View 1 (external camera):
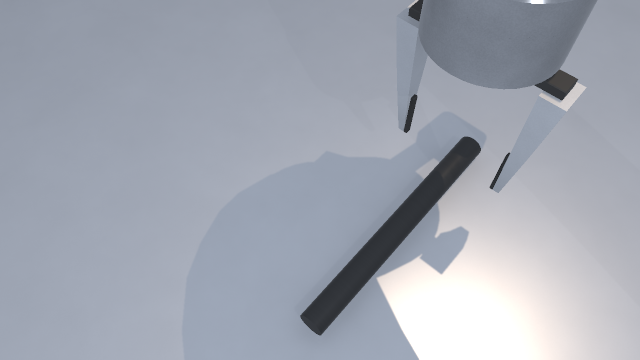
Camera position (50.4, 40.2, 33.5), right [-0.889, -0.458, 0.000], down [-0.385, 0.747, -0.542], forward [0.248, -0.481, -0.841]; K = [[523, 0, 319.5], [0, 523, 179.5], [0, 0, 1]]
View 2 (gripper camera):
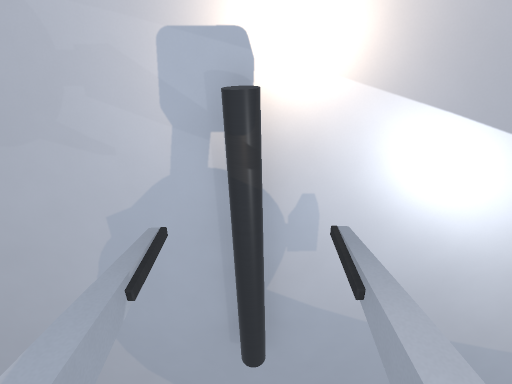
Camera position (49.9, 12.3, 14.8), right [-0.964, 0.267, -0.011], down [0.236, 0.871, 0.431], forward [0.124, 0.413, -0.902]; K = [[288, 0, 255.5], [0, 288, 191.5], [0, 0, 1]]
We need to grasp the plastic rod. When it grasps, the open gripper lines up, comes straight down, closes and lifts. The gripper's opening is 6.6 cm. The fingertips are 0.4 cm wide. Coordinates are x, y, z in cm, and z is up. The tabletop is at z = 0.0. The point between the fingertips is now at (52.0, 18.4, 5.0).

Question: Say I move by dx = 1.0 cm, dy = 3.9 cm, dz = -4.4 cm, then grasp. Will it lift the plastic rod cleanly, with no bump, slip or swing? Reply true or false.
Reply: true
